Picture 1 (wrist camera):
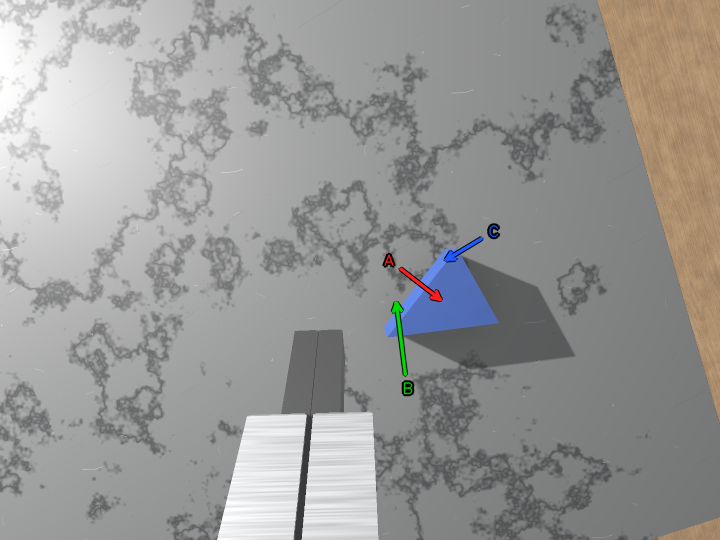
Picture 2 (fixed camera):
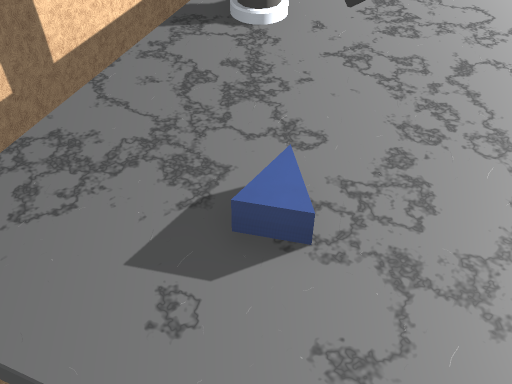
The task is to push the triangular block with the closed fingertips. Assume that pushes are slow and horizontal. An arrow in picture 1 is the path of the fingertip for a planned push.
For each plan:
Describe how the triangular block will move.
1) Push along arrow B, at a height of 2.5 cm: It slides, and turns clockwise by about 35° (seen from above).
